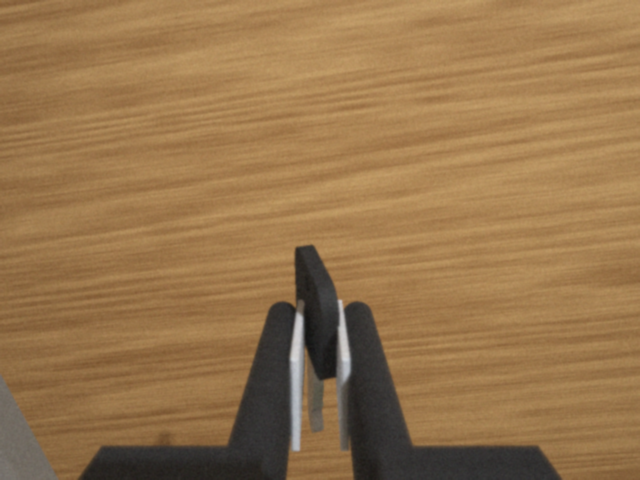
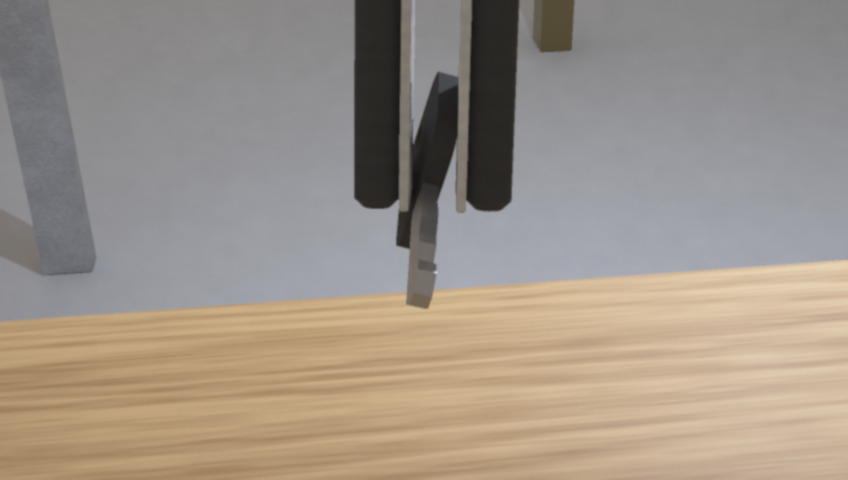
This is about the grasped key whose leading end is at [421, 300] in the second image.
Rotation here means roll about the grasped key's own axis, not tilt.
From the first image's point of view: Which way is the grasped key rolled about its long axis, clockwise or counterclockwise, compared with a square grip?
counterclockwise
